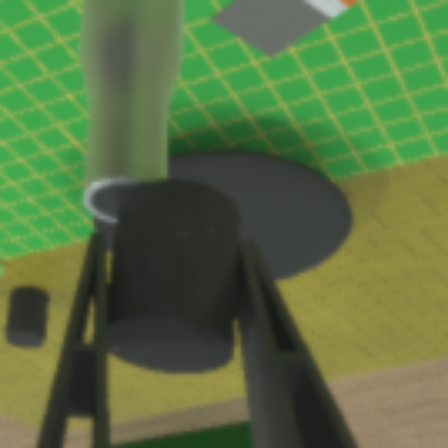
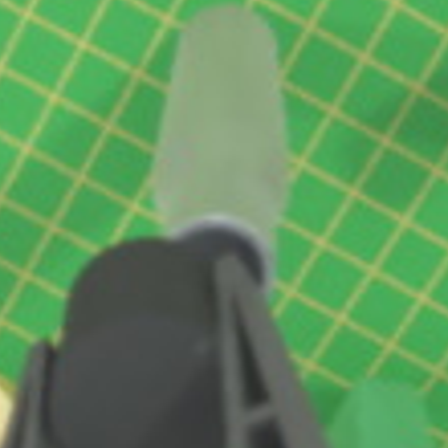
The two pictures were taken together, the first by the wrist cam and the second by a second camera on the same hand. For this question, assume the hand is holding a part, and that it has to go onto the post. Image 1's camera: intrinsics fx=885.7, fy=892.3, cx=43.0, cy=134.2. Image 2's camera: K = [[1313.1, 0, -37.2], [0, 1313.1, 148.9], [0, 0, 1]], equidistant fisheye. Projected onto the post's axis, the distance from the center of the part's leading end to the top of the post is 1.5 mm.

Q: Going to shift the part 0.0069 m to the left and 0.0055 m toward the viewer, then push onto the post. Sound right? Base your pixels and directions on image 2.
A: No. That move goes the wrong way. Tilt the part's rear end 4° to the left and 2° away from the viewer, pivoting on its leading end. Move the part 0.0069 m to the right and 0.0055 m toward the viewer. Then guide it straight on.
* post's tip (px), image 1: (124, 202)
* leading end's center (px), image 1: (178, 211)
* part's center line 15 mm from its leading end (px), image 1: (171, 295)
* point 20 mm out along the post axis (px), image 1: (119, 315)
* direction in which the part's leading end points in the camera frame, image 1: [0.16, -0.80, 0.58]
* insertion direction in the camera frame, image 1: [0.09, -0.81, 0.58]
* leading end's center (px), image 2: (149, 315)
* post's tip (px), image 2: (215, 274)
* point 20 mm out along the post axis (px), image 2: (210, 350)
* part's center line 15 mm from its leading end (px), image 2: (149, 370)
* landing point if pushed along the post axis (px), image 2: (150, 310)
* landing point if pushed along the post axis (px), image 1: (178, 204)
